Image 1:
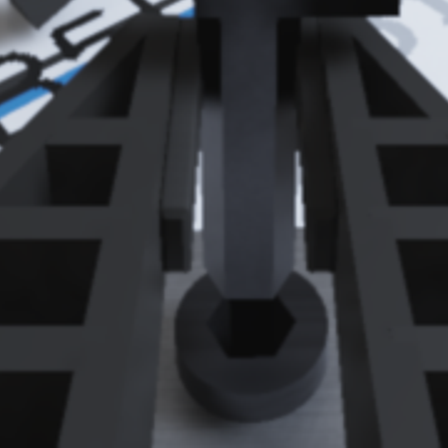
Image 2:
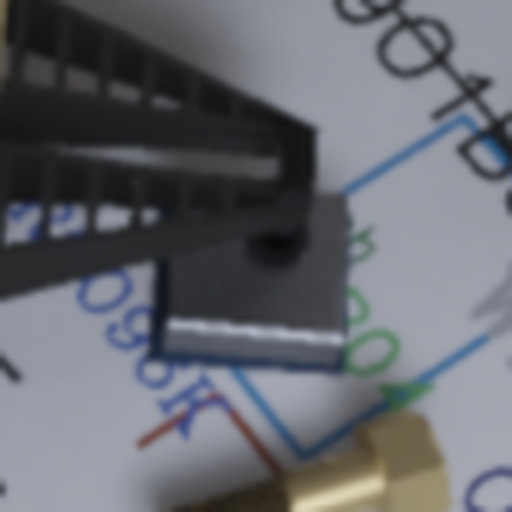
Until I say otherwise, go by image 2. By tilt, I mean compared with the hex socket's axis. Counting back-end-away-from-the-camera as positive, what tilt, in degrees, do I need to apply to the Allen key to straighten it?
2 degrees
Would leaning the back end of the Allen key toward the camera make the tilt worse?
Yes
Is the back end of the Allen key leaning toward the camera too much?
Yes
